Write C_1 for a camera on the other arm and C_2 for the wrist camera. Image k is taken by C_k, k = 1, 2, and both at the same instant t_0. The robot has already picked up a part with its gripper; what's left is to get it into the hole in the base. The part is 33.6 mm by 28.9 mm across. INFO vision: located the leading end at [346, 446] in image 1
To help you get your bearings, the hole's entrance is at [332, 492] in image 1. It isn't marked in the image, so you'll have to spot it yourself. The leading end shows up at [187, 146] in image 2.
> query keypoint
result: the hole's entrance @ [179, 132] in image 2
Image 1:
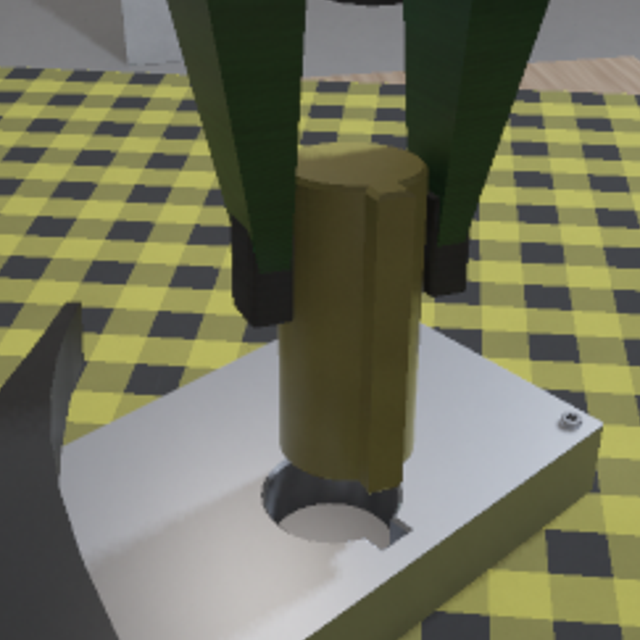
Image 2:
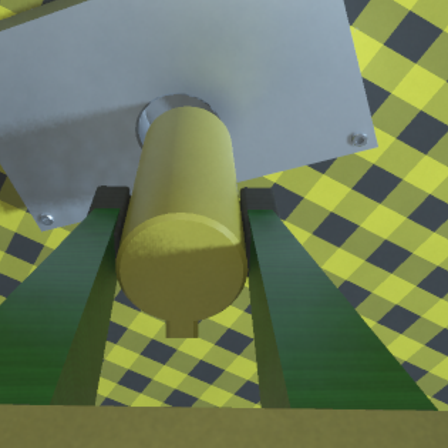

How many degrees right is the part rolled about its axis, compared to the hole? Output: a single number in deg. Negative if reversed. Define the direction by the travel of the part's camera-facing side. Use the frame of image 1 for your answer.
-20

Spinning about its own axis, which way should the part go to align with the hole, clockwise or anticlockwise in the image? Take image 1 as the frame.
It should go anticlockwise.

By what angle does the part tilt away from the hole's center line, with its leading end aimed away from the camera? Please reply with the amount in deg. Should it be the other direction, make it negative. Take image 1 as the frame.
-7

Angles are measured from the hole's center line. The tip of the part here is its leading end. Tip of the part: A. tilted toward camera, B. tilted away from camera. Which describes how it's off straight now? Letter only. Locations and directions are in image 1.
A

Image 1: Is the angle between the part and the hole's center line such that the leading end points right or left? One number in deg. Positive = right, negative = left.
0

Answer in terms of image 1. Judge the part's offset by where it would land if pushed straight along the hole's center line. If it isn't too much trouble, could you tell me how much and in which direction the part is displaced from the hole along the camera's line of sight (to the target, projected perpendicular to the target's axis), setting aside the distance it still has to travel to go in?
3 mm away from the camera
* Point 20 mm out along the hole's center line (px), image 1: [332, 420]
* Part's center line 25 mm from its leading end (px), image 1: [348, 342]
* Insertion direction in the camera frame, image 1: [-0.01, 0.83, 0.55]
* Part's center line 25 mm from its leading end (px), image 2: [185, 183]
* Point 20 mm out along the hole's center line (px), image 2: [173, 165]
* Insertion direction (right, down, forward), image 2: [0.07, -0.45, 0.89]
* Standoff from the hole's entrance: 11 mm
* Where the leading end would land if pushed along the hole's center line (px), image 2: [190, 129]
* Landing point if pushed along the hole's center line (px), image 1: [345, 484]

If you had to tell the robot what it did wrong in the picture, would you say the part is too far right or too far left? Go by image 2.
I'd say it's too far right.

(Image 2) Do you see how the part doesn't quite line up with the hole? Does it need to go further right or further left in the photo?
It needs to go further left.

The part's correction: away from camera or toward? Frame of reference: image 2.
Away from the camera.
